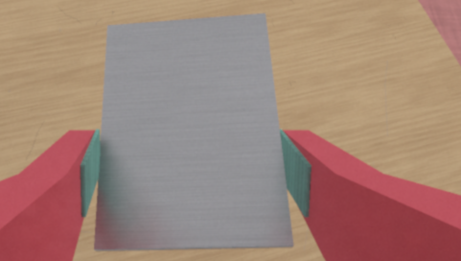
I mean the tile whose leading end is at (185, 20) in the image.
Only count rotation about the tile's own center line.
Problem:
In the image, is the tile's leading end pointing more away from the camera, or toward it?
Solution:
away
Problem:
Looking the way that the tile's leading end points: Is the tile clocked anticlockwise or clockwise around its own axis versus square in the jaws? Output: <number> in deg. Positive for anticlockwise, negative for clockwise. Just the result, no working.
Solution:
+8
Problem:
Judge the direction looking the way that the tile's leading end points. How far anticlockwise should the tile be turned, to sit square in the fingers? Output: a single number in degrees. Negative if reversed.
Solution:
-8
